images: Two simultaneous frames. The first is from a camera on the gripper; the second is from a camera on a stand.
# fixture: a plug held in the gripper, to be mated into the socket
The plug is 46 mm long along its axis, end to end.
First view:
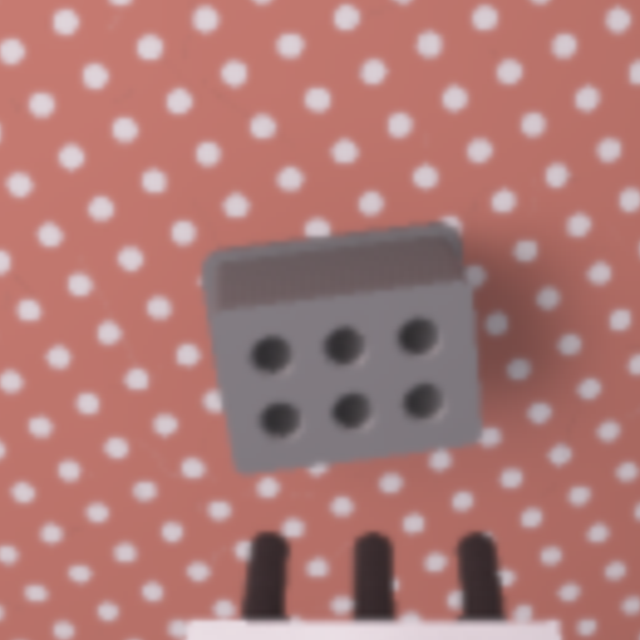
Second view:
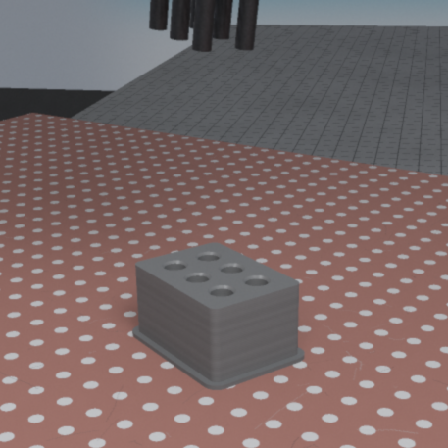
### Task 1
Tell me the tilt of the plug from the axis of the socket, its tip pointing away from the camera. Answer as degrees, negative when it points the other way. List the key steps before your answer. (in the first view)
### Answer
If it were straight, the plug would be seen about 35° from end-on
It's seen about 38° from end-on
Its tail end leans 38 - 35 = 3° away from the camera, so its tip points toward the camera
Answer: -3

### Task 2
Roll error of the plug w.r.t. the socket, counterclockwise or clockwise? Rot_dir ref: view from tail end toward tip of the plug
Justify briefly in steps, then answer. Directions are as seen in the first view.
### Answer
Across its tip, its midline runs from (257, 587) to (488, 588)
Matched to the socket, that would run from (258, 595) to (488, 579)
So it's rolled about 5° clockwise
Answer: Clockwise

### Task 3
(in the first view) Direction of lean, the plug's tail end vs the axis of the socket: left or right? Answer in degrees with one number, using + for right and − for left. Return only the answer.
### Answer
-6
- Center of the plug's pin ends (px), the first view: (372, 588)
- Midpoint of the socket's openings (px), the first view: (350, 380)
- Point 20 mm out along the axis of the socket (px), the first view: (361, 438)
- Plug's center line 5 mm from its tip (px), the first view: (372, 615)
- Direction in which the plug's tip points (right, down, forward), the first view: [-0.01, -0.41, 0.91]
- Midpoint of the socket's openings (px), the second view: (214, 272)
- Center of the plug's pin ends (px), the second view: (199, 38)
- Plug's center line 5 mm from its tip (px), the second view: (201, 18)
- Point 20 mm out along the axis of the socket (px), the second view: (213, 206)
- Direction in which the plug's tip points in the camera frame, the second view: [-0.09, 0.89, 0.45]
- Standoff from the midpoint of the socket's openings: 66.5 mm
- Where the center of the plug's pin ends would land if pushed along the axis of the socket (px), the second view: (205, 279)
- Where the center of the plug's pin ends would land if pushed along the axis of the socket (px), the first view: (330, 354)

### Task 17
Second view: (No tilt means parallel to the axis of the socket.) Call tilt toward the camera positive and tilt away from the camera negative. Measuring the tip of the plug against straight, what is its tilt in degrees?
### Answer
-3°

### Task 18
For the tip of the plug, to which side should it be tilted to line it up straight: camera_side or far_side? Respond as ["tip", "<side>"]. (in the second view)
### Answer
["tip", "camera_side"]
